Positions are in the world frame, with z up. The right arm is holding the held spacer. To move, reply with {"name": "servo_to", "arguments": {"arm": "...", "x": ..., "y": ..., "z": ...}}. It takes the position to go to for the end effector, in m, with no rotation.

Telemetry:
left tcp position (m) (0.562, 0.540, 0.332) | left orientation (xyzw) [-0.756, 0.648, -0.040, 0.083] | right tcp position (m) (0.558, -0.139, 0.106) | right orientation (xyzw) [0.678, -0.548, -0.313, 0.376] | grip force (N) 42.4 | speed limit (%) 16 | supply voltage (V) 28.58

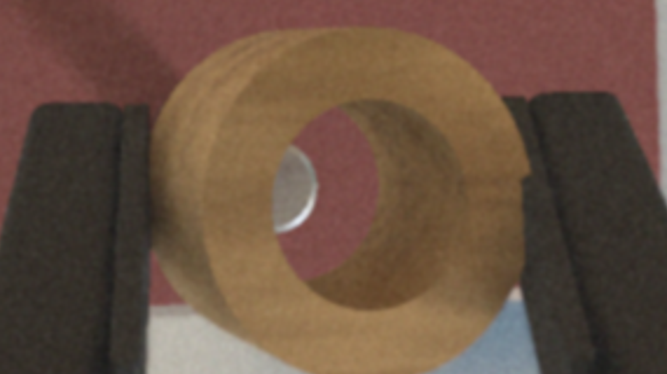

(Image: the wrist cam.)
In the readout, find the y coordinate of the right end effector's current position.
-0.139 m

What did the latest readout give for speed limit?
16%

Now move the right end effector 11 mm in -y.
{"name": "servo_to", "arguments": {"arm": "right", "x": 0.558, "y": -0.150, "z": 0.106}}
